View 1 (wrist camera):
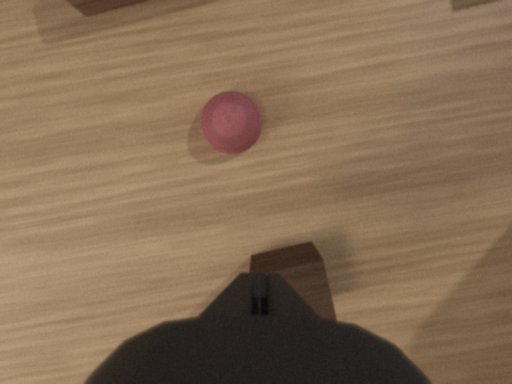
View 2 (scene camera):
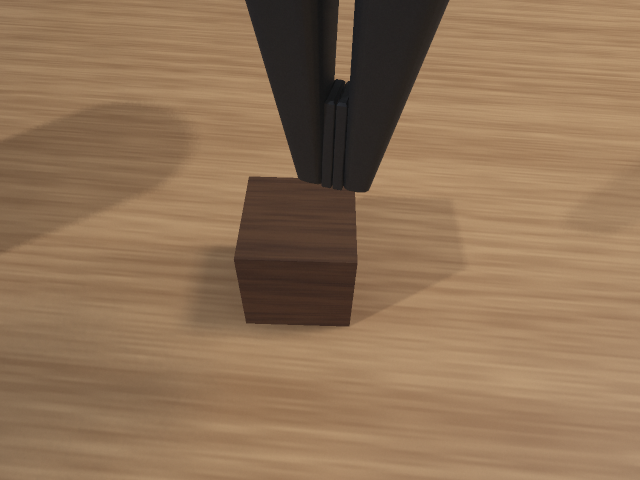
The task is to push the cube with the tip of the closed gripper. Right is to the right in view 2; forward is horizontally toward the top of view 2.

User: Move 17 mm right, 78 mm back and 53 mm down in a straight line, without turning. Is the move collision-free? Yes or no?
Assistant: Yes
